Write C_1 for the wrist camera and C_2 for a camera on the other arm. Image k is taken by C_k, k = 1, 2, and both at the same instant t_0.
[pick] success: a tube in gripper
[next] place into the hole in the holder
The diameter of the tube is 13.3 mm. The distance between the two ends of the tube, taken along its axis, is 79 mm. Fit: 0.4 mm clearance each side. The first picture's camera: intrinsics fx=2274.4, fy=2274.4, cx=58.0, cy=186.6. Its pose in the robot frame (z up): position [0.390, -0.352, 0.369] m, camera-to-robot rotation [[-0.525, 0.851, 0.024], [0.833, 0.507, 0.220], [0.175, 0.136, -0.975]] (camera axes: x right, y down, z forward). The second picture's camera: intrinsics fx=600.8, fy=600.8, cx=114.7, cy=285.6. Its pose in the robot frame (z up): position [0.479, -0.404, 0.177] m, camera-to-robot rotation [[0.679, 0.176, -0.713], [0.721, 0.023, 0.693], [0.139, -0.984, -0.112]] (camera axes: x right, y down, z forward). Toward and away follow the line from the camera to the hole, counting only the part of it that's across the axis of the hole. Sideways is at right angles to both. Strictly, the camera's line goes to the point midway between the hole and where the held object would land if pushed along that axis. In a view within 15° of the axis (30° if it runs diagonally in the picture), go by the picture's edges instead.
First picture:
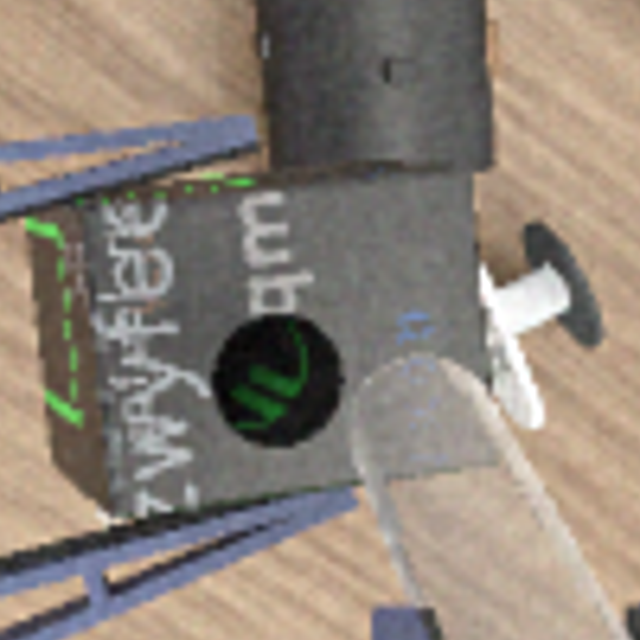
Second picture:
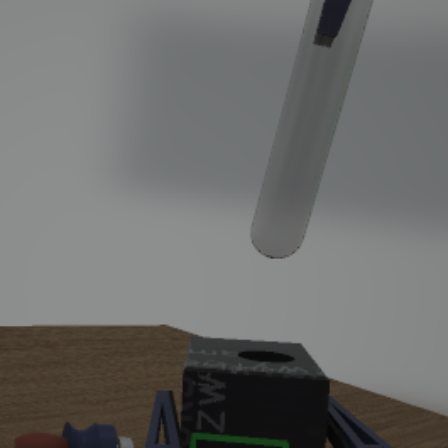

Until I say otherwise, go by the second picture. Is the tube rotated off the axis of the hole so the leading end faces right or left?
left
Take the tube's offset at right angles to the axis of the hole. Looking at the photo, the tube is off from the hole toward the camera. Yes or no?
No
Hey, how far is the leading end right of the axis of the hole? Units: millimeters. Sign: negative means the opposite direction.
-0.3
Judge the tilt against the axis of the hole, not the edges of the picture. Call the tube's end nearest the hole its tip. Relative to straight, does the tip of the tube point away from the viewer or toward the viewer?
away
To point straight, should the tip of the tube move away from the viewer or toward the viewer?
toward
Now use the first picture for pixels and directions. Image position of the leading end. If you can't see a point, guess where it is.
[411, 406]
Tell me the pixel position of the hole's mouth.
[278, 380]
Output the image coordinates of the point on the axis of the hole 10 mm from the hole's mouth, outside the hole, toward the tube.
[304, 392]
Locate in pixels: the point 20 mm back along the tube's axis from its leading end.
[448, 484]
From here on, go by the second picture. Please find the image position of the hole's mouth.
[265, 356]
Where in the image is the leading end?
[270, 257]
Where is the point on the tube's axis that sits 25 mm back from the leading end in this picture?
[297, 159]
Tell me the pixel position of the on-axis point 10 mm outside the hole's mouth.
[268, 316]
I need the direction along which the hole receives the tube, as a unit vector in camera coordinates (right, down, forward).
[-0.03, 0.99, 0.09]
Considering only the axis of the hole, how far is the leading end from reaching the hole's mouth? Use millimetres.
24.6 mm
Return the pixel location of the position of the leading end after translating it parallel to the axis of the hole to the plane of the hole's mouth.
[264, 351]
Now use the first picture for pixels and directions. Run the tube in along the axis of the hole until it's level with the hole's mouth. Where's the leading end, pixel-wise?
[335, 376]
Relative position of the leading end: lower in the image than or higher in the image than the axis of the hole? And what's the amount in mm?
2.7 mm higher
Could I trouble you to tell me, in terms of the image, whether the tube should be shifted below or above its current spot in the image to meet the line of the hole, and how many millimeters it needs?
Below, 2.7 mm
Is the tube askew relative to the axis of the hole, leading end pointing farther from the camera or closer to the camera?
farther
